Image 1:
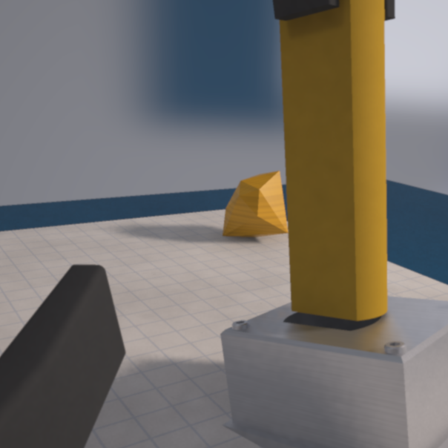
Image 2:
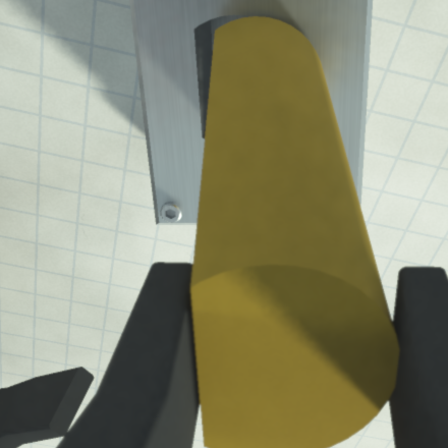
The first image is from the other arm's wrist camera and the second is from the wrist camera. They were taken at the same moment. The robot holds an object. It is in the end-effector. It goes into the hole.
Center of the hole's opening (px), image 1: (331, 318)
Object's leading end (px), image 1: (338, 310)
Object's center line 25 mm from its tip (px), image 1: (337, 243)
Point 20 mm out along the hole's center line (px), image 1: (326, 264)
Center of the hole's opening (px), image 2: (236, 85)
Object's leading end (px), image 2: (256, 86)
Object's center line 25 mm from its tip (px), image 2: (258, 123)
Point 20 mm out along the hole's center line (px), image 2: (230, 112)
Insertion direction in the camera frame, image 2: [0.06, -0.56, 0.83]
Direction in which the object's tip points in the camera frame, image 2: [-0.02, -0.58, 0.82]
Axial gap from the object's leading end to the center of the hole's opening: 1.5 mm
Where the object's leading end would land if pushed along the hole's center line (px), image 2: (256, 84)
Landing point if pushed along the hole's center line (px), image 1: (339, 314)
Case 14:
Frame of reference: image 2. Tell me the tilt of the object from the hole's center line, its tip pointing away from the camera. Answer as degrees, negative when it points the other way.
0
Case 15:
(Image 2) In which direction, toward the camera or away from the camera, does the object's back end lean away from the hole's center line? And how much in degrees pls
0°
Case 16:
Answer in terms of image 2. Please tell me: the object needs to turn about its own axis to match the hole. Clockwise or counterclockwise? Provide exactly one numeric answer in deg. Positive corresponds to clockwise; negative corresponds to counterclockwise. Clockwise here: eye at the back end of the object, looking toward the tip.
-1
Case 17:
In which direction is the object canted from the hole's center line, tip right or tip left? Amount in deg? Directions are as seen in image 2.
4° left
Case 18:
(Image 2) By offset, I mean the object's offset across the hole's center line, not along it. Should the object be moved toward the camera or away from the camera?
away from the camera
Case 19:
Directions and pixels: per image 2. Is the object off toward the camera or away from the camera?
toward the camera
